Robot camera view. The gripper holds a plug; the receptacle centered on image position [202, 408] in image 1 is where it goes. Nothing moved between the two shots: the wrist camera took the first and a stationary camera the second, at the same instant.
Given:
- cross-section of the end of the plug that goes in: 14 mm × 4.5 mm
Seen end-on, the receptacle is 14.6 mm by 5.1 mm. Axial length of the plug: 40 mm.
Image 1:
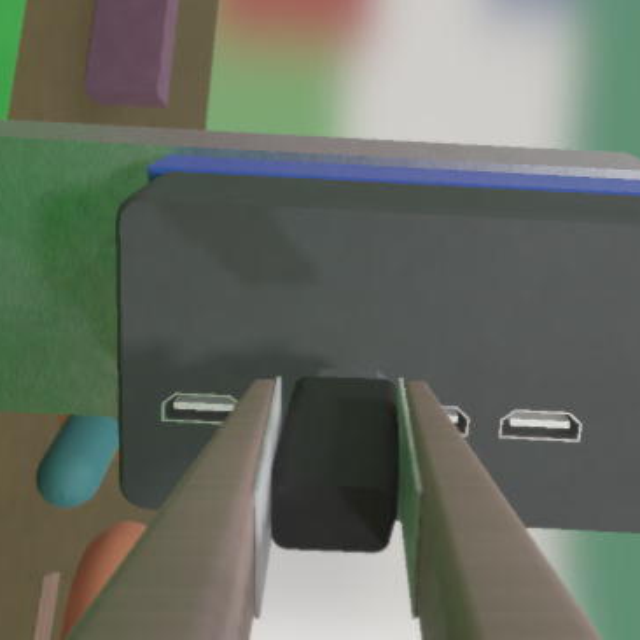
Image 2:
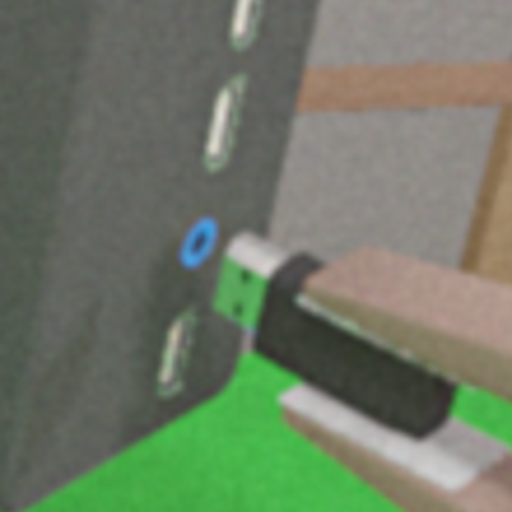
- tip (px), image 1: (348, 381)
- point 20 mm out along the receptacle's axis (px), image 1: (179, 462)
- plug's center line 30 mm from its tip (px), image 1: (336, 476)
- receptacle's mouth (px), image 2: (175, 355)
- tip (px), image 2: (227, 274)
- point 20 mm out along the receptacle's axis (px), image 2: (275, 410)
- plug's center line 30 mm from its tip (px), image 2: (390, 365)
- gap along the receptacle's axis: 13.8 mm
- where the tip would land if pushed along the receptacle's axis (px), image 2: (156, 237)
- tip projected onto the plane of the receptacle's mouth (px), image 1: (350, 351)
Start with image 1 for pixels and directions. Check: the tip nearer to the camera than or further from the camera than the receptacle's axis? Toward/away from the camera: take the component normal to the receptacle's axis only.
nearer
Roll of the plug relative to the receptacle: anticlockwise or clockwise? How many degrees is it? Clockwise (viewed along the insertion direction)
anticlockwise, 2 degrees
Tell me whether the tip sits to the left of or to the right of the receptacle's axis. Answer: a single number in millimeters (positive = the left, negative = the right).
-23.8
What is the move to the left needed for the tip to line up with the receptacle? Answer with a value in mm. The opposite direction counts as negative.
+23.8
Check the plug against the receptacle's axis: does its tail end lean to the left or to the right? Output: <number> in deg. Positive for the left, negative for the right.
+2
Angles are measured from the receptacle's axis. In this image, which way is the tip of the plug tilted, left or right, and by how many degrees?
Right, 2 degrees
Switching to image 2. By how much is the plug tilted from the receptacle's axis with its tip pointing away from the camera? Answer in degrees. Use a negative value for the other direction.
-2
